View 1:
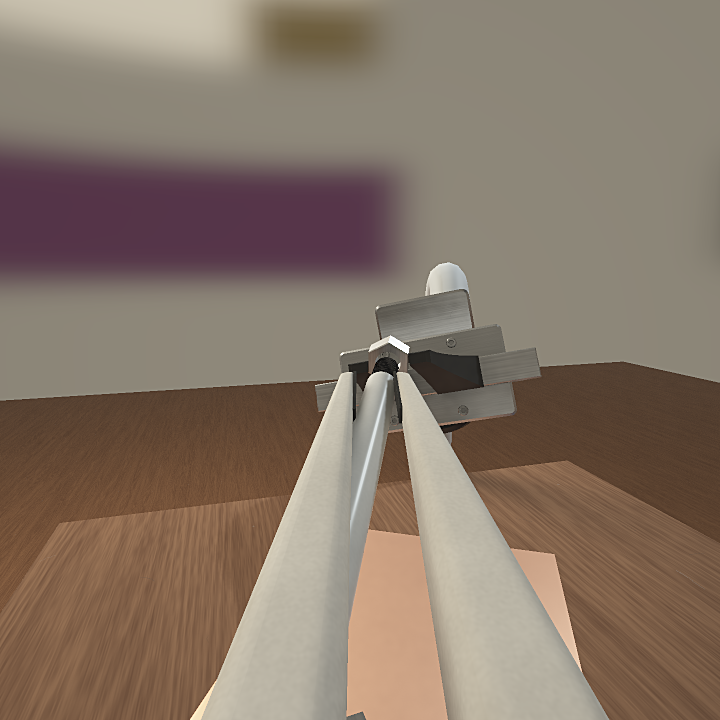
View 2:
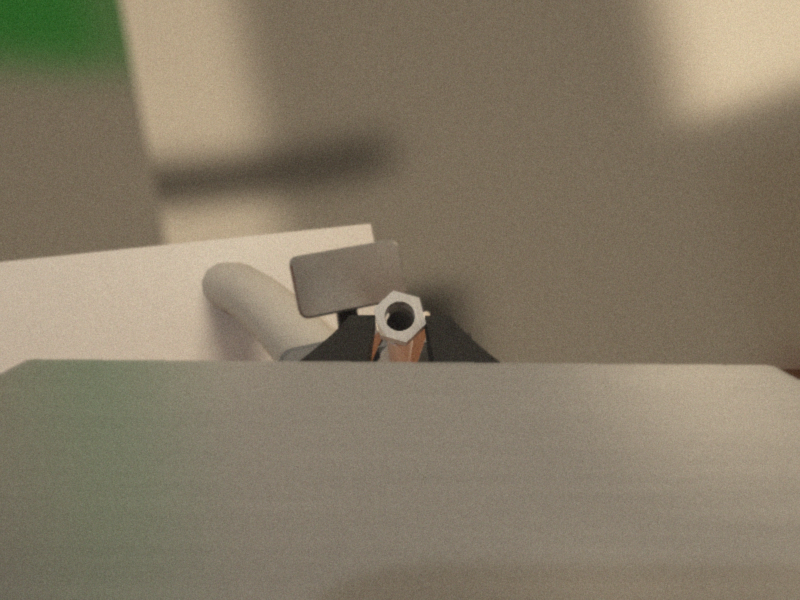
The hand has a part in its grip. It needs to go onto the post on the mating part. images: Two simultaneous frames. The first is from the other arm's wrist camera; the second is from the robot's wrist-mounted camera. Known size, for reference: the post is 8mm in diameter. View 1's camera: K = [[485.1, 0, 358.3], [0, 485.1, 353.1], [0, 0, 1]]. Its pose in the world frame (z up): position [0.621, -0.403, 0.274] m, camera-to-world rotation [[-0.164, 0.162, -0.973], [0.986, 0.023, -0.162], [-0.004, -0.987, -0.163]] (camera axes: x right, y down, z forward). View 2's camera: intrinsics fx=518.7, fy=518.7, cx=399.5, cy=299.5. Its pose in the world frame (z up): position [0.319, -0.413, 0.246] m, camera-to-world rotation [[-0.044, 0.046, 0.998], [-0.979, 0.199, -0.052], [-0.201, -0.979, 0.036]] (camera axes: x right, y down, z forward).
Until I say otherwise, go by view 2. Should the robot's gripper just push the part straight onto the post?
Yes. It's lined up and straight, so push it straight on.
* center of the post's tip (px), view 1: x=386, y=367
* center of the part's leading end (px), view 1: x=387, y=363
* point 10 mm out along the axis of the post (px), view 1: x=389, y=356
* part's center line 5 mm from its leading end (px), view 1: x=389, y=358
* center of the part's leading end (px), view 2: x=399, y=321
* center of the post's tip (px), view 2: x=399, y=323
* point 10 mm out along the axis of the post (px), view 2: x=399, y=316
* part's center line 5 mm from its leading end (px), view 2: x=399, y=317
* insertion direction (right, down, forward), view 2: [0.00, 0.25, 0.97]
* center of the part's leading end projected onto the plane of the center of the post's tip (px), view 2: x=399, y=323
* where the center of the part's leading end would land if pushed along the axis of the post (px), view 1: x=386, y=367
